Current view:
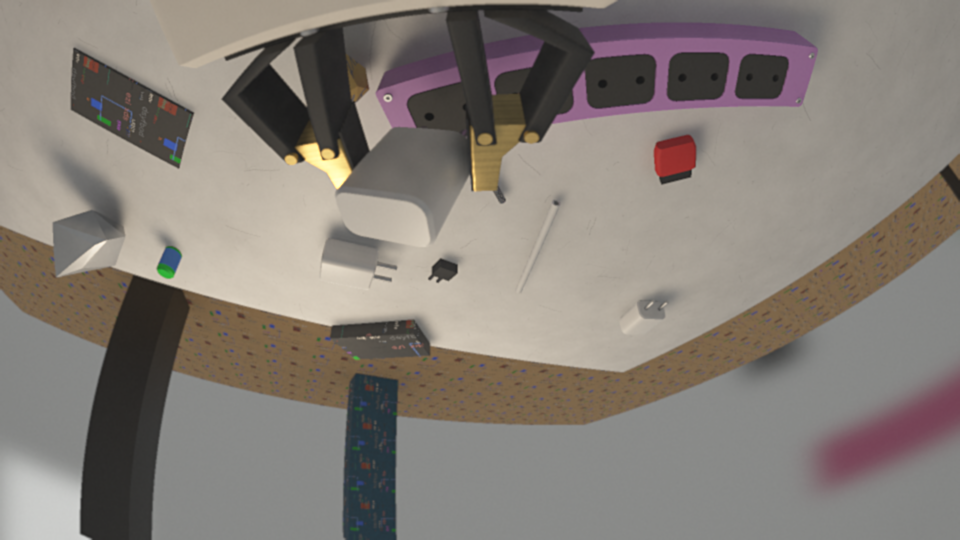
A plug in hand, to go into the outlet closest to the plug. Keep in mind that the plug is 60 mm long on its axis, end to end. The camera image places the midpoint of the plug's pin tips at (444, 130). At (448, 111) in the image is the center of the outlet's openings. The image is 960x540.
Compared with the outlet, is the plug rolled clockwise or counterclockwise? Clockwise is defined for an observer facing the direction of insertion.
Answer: Clockwise

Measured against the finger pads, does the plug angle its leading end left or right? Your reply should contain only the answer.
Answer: Right

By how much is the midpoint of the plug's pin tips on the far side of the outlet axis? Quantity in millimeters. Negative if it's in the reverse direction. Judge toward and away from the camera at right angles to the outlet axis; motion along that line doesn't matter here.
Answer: 0.7

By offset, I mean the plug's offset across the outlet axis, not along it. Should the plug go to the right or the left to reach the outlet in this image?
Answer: The right

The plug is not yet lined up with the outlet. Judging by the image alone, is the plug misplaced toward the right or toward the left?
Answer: Toward the left

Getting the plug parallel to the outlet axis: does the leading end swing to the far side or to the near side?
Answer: Near side

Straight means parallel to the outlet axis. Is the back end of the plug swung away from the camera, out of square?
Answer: No

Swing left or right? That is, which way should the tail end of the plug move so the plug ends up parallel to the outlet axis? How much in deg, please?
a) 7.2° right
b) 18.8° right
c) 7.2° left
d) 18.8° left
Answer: b

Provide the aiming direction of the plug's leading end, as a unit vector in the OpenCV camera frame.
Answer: [0.27, -0.76, 0.59]

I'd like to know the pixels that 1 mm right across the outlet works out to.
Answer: 2.1

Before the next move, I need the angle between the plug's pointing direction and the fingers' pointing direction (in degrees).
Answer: 83.7°

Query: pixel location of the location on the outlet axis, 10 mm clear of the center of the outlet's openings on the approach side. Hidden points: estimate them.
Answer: (447, 123)

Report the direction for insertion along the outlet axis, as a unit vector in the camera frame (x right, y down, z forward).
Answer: [-0.05, -0.84, 0.54]

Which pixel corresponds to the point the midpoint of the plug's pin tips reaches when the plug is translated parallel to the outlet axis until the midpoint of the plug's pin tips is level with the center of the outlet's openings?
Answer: (446, 113)

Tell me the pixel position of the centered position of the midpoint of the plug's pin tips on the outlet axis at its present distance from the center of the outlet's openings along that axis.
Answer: (446, 129)

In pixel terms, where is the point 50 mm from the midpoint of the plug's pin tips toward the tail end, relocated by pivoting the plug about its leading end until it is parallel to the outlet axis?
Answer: (439, 212)

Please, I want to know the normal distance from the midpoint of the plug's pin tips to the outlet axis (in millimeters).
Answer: 1.2 mm
